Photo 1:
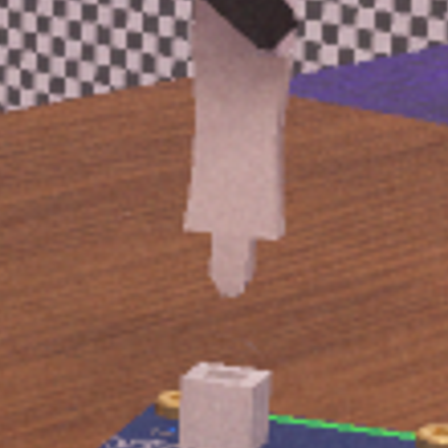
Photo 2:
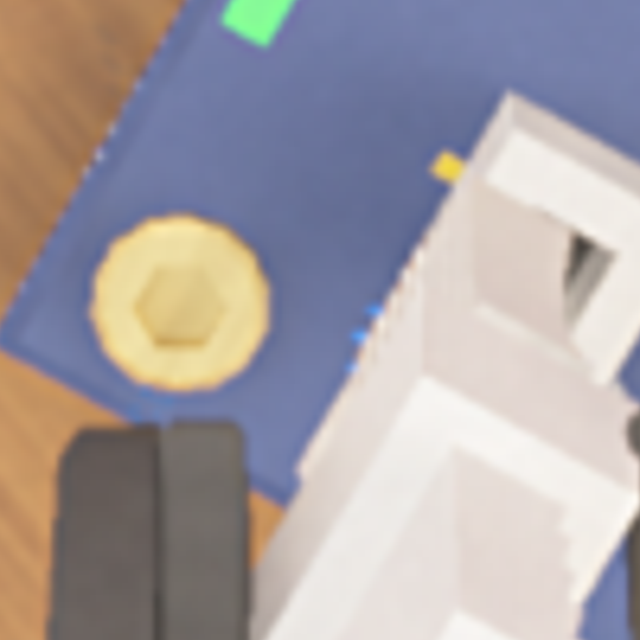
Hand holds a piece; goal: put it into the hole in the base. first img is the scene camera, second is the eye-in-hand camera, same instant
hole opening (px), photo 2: [544, 285]
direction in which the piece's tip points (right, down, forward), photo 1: [-0.02, 0.96, 0.29]
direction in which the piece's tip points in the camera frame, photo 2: [-0.02, -0.17, 0.99]
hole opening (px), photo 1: [226, 374]
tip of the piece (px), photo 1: [231, 295]
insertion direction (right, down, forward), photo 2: [-0.02, -0.17, 0.99]

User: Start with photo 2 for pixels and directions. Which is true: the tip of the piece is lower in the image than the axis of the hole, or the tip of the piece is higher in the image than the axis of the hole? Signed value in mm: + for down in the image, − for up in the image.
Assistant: -1

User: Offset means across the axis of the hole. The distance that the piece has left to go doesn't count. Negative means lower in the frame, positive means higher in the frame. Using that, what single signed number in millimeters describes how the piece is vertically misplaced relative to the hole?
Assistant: +1 mm
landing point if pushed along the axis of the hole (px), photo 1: [227, 365]
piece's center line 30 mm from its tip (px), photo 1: [243, 50]
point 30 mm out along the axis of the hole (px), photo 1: [238, 131]

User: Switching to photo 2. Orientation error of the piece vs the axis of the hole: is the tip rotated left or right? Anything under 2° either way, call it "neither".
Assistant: neither
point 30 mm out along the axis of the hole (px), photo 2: [570, 468]
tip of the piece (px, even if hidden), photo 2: [434, 303]
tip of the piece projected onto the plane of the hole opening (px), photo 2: [433, 257]
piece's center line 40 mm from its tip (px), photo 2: [439, 588]
